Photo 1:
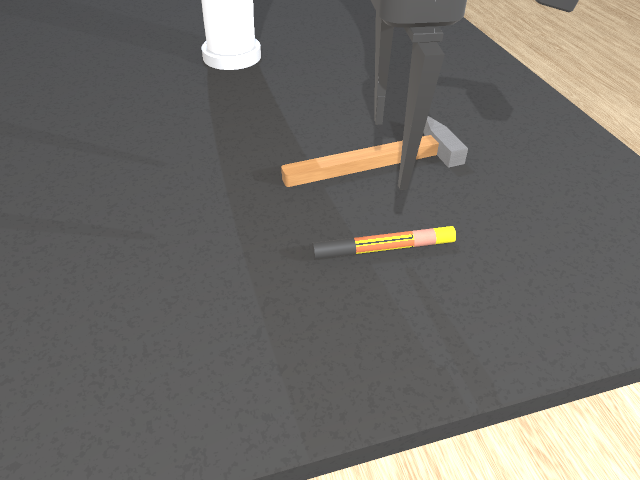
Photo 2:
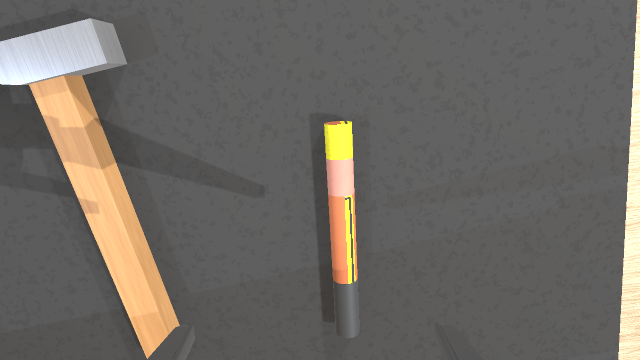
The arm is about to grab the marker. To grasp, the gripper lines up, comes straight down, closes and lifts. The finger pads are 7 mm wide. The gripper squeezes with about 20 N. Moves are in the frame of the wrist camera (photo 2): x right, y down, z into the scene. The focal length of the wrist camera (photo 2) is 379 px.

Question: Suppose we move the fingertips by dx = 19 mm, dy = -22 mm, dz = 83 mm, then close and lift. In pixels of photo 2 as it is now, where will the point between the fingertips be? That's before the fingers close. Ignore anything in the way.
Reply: (346, 240)

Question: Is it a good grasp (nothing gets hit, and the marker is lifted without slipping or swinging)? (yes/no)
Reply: no

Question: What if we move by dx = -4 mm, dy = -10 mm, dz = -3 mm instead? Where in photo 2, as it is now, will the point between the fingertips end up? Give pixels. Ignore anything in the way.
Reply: (305, 308)

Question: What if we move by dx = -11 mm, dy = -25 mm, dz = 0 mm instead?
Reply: (287, 265)
